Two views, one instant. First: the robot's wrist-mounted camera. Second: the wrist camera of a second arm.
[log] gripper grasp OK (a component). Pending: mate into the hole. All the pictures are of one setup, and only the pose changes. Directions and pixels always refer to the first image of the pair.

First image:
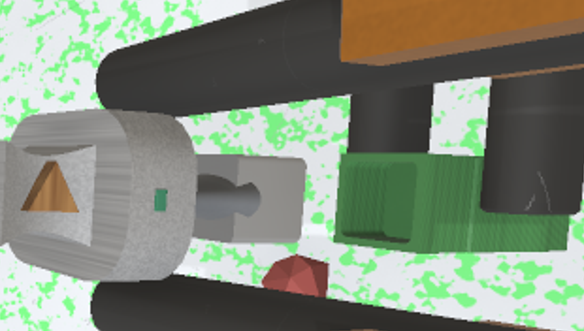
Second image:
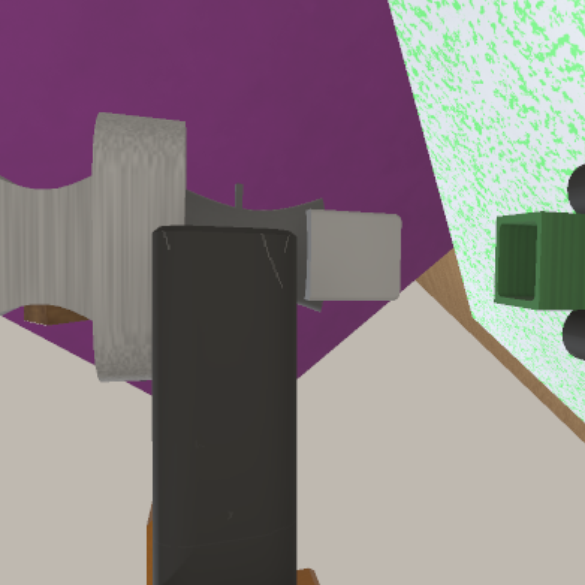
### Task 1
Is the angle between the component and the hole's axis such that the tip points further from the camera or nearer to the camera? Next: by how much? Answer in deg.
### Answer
0.2° nearer

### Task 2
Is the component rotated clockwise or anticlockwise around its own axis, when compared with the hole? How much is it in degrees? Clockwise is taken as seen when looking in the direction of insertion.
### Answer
0.0°

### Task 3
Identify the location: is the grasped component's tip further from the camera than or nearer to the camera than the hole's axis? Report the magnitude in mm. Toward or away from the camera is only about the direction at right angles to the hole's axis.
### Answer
0.0 mm

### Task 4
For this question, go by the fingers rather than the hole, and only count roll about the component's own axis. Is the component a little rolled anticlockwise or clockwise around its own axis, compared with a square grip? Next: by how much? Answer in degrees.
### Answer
2.5° clockwise

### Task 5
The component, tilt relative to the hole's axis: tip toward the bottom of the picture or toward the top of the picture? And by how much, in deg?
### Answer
0.4° down

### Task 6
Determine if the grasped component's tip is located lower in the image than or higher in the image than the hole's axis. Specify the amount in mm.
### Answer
0.0 mm

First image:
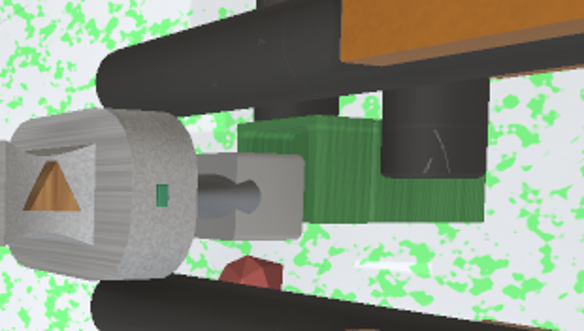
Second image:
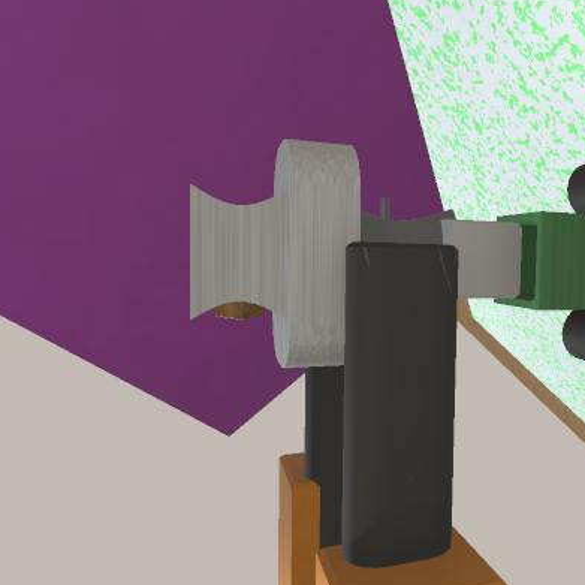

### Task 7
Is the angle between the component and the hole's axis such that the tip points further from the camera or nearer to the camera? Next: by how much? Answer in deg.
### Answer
0.0°

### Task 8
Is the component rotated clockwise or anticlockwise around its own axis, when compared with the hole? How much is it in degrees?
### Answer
0.0°

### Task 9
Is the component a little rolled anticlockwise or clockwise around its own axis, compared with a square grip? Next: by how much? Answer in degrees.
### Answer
0.0°

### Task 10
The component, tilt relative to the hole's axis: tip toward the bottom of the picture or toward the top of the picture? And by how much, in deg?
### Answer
0.0°

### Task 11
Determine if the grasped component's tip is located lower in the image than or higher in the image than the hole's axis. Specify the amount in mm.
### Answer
4.9 mm lower

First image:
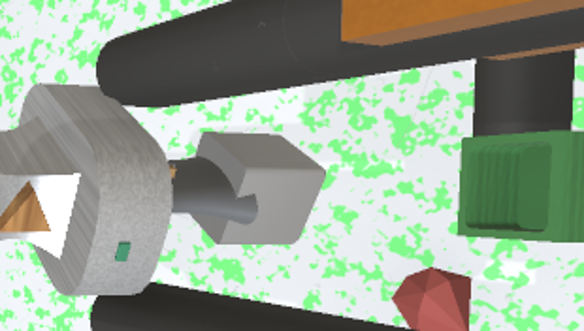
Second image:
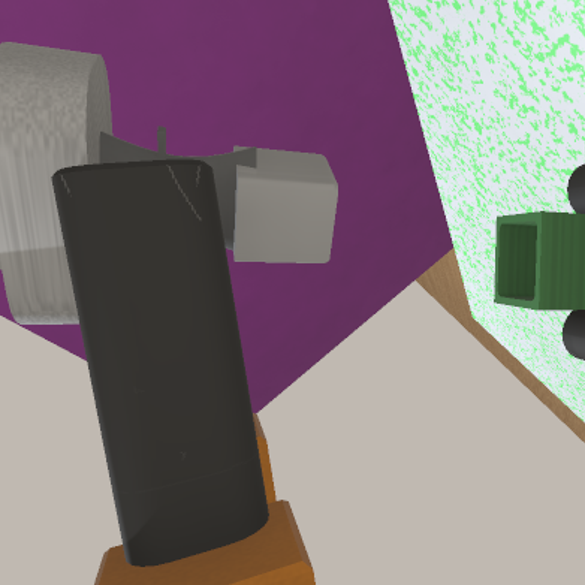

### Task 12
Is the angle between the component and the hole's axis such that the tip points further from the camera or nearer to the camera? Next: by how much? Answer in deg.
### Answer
0.2° nearer

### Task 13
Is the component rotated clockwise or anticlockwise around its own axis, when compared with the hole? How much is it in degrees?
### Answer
29.1° clockwise

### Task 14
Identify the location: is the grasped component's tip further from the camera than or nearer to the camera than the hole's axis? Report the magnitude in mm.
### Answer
8.3 mm further

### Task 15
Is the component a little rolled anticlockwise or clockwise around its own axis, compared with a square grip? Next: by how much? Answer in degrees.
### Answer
29.1° clockwise

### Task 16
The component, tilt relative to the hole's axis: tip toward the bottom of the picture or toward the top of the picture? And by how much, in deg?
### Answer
0.1° down

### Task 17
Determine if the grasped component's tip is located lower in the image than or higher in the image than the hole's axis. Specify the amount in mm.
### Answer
1.0 mm lower

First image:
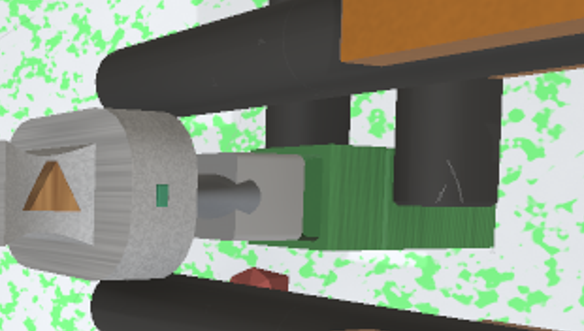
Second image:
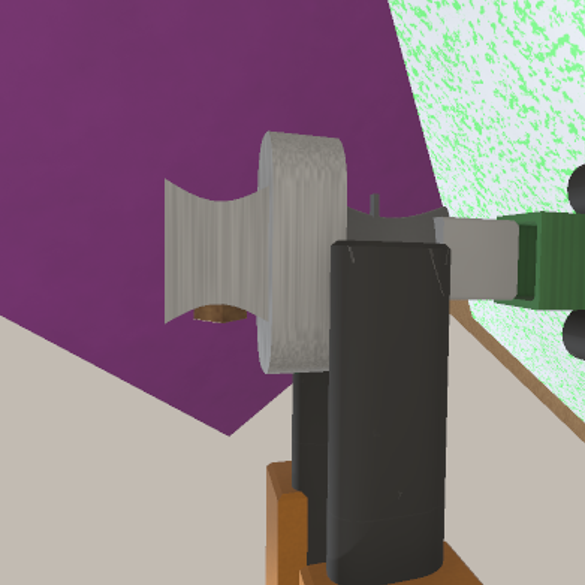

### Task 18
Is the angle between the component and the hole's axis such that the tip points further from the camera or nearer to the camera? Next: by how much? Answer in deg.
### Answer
0.0°

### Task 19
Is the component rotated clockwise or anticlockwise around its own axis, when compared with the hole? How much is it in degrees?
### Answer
0.0°

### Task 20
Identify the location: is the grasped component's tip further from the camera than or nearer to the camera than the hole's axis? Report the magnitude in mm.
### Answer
0.0 mm

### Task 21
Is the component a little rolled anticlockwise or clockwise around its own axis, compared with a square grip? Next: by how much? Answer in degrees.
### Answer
0.0°

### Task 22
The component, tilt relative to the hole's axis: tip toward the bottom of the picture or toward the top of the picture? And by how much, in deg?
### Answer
0.0°

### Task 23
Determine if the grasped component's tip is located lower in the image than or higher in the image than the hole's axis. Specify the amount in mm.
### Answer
0.0 mm

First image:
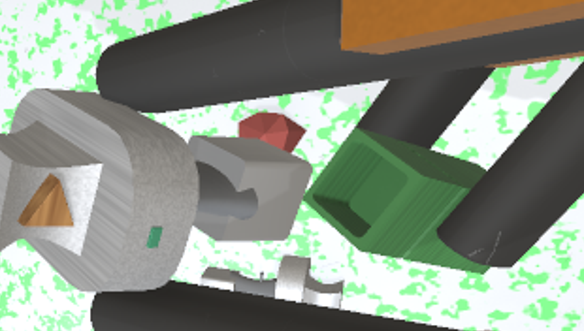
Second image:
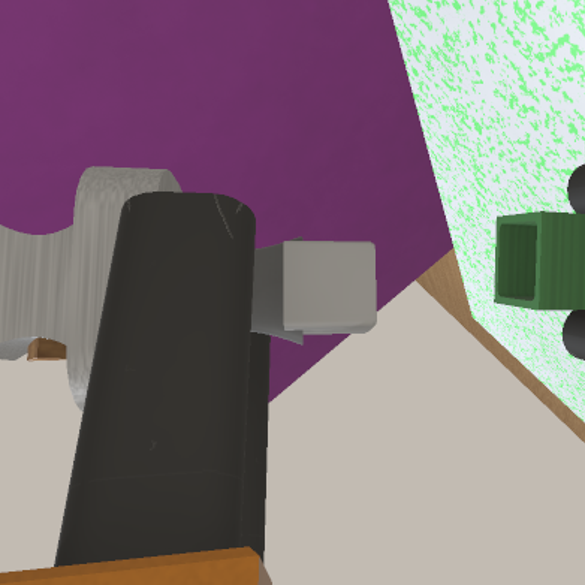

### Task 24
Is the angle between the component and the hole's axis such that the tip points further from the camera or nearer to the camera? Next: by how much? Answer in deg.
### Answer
2.8° nearer

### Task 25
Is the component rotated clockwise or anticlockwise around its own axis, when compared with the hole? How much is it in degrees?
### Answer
12.7° anticlockwise

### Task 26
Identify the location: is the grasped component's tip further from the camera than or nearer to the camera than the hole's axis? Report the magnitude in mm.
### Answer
4.9 mm nearer

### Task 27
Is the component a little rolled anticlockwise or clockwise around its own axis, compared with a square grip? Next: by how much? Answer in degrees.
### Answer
21.7° clockwise

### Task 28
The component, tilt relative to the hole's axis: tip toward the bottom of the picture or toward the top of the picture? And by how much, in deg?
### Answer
8.9° up

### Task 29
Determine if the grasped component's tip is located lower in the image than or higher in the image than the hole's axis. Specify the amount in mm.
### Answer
3.9 mm lower

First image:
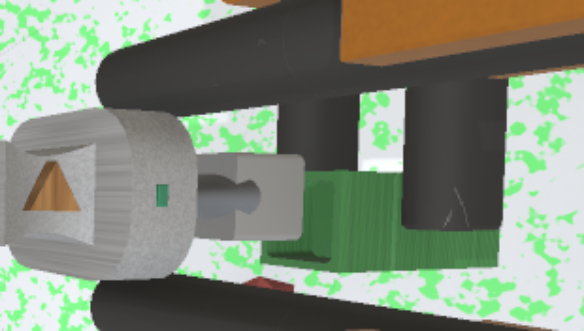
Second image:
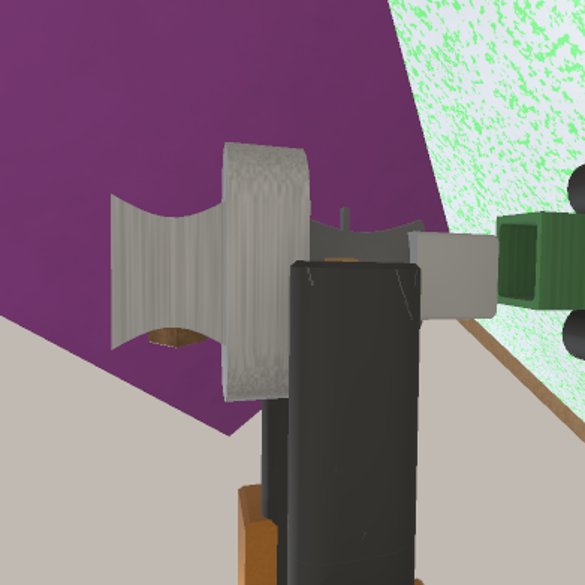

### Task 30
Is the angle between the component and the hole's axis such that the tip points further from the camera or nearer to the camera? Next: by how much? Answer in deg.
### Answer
0.0°

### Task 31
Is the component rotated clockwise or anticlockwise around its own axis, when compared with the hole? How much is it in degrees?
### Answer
0.0°

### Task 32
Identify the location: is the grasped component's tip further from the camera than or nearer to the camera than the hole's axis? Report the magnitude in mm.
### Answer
3.1 mm nearer

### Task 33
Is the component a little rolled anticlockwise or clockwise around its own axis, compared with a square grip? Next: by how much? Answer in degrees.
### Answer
0.0°

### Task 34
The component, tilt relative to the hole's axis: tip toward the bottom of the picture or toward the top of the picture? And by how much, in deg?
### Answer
0.0°

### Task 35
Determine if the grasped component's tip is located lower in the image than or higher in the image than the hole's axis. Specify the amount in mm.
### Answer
4.3 mm higher
